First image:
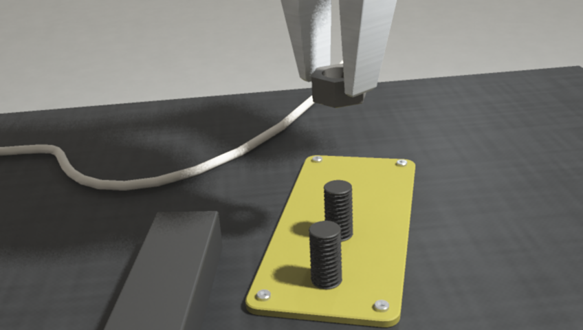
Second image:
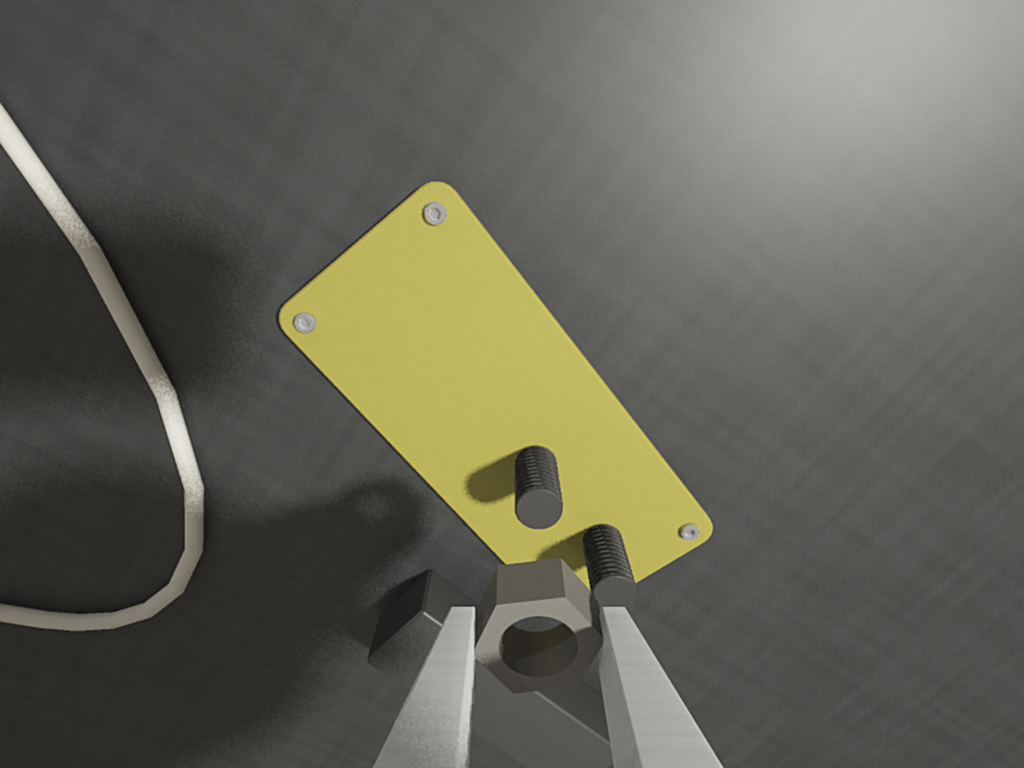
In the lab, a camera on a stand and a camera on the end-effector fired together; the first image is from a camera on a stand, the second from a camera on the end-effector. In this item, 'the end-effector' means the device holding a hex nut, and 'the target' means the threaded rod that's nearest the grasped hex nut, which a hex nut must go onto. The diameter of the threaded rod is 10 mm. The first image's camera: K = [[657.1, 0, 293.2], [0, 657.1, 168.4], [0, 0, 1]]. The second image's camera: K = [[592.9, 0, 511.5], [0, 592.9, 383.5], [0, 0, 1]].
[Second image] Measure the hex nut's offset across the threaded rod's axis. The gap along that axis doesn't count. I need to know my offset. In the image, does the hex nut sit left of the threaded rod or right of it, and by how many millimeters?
Left of it, 1.6 mm
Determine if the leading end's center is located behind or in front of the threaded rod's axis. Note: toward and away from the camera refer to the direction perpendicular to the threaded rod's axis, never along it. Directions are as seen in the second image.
in front
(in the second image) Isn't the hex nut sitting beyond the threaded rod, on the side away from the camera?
No
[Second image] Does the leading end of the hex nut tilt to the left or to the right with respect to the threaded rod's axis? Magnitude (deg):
0 degrees
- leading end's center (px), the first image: [339, 97]
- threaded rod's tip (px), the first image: [337, 186]
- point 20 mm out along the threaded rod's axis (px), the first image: [336, 131]
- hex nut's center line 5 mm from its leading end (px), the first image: [339, 83]
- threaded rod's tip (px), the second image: [539, 510]
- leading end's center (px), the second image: [535, 603]
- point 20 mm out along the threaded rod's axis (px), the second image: [544, 576]
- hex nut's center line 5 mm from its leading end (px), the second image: [537, 628]
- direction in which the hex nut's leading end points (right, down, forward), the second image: [0.00, -0.36, 0.93]
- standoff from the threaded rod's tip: 30.3 mm
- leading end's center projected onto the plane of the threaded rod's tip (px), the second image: [530, 495]
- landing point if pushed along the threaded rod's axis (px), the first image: [341, 180]
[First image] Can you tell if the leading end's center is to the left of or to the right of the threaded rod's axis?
right
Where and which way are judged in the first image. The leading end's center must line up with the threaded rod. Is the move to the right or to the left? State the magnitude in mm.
left, 1.3 mm
